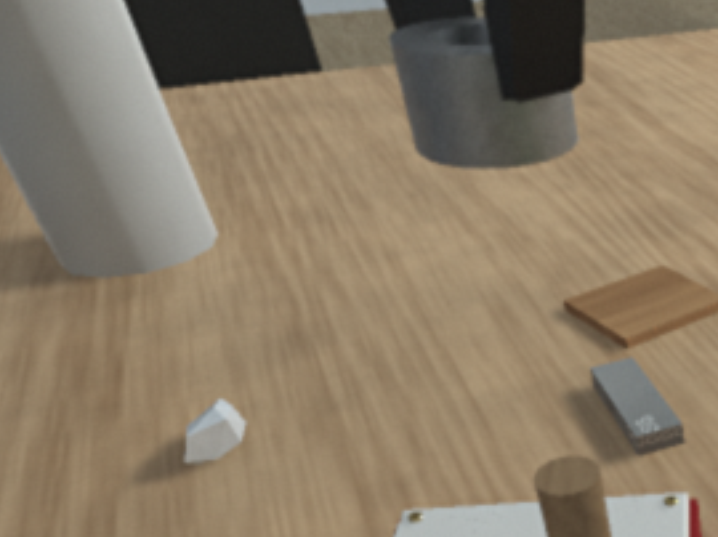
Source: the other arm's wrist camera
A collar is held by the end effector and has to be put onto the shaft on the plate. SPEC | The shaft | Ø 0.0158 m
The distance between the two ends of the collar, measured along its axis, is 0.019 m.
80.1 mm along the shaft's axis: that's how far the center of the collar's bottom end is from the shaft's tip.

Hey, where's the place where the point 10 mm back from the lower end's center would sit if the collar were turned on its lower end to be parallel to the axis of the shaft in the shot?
(487, 87)
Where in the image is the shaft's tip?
(567, 475)
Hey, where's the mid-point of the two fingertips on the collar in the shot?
(492, 76)
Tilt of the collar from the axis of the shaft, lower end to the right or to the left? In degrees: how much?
1° left
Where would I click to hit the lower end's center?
(498, 143)
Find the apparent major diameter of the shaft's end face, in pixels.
67
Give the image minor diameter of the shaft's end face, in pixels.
38
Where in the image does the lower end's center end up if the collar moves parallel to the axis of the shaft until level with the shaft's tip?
(567, 477)
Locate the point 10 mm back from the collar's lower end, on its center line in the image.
(488, 87)
